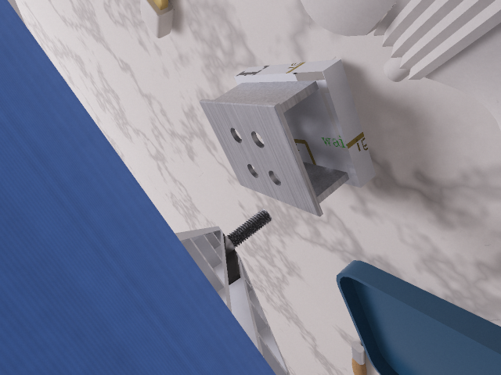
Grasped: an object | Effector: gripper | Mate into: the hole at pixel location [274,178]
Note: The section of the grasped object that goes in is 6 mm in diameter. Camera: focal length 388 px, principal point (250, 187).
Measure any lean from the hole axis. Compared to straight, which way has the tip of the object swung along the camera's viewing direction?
Toward the camera
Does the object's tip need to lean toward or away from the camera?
It needs to lean away from the camera.
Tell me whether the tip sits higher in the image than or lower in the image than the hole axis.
lower
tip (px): (267, 214)
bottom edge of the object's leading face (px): (272, 220)
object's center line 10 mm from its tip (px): (246, 230)
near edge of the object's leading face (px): (269, 213)
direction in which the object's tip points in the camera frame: [0.79, -0.57, 0.24]
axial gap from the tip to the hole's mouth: 10.6 mm
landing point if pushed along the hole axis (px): (287, 198)
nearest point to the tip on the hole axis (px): (254, 193)
